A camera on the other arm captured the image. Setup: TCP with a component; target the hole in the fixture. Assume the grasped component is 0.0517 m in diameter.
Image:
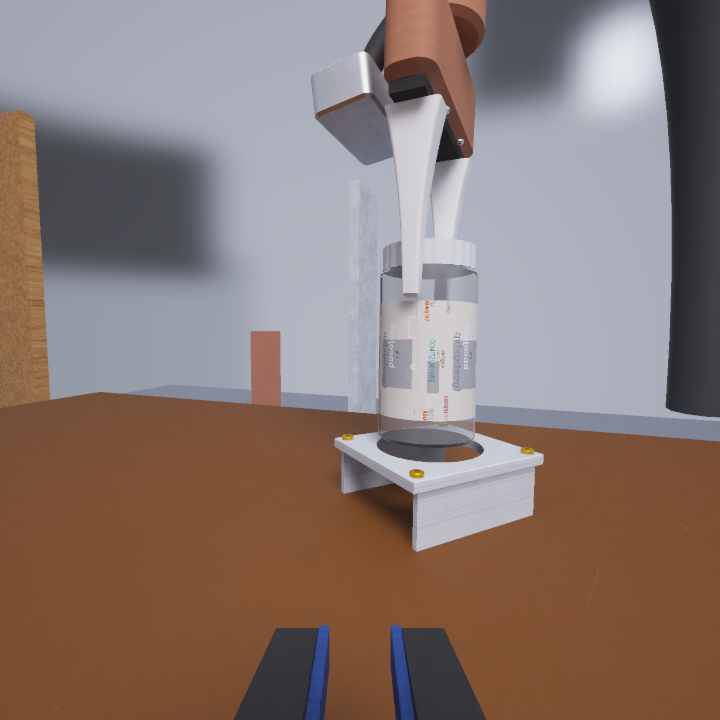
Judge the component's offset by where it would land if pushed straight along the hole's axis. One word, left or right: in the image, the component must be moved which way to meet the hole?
right

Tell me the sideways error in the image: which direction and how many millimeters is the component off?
Left, 2.0 mm

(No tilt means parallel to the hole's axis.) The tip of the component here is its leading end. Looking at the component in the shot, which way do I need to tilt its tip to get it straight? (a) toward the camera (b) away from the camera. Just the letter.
b
